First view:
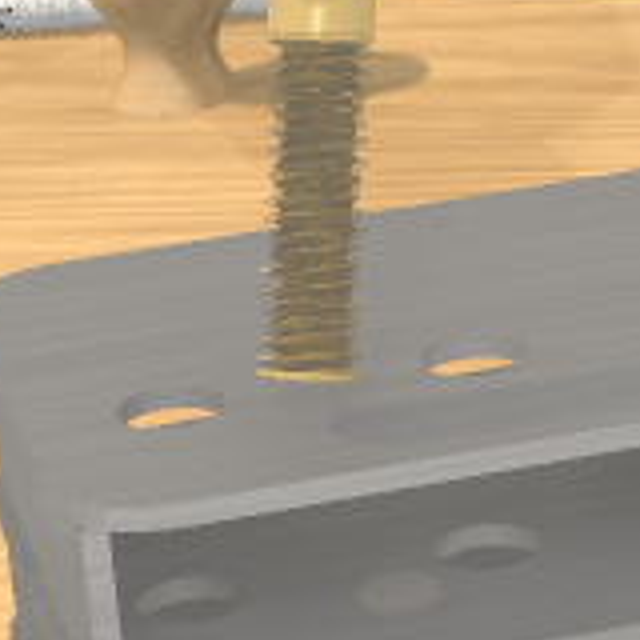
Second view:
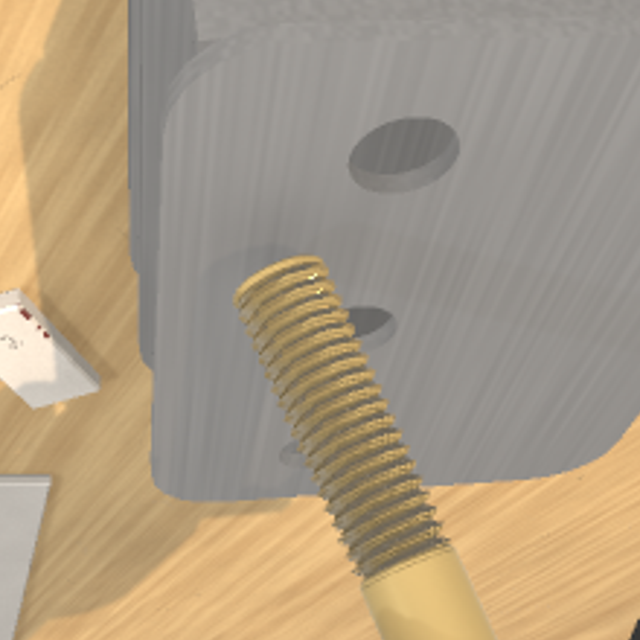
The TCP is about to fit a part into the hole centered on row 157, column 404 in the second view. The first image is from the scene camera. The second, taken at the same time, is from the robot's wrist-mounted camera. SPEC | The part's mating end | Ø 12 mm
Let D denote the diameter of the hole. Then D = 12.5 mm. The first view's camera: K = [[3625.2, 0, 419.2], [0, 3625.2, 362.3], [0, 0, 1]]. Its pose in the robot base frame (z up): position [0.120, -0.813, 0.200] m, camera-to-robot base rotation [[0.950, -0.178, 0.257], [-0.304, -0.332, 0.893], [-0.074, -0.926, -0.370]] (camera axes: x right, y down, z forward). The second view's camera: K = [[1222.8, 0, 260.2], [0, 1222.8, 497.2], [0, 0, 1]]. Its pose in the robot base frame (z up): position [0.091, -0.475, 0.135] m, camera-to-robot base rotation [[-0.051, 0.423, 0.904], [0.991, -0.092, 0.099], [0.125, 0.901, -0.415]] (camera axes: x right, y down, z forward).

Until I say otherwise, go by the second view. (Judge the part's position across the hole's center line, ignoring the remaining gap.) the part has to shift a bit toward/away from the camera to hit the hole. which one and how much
toward, 9 mm

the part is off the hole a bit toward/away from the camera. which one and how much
away, 9 mm

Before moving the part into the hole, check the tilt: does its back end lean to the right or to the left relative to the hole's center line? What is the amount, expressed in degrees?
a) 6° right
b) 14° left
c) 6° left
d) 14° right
d

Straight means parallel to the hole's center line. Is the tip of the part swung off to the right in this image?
No.

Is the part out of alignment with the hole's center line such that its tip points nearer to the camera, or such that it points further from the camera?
nearer

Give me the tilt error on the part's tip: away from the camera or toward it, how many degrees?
Toward the camera, 15°
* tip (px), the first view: (310, 379)
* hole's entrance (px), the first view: (171, 407)
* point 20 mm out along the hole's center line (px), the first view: (153, 240)
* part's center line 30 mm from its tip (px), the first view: (319, 104)
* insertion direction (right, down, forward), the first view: [0.07, 0.93, 0.37]
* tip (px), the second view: (277, 279)
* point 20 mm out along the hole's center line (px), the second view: (437, 308)
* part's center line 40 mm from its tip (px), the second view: (418, 592)
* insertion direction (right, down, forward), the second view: [-0.12, -0.90, 0.41]
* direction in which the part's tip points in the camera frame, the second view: [-0.39, -0.90, 0.18]
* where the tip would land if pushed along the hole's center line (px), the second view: (270, 237)
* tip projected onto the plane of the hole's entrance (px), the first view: (314, 430)
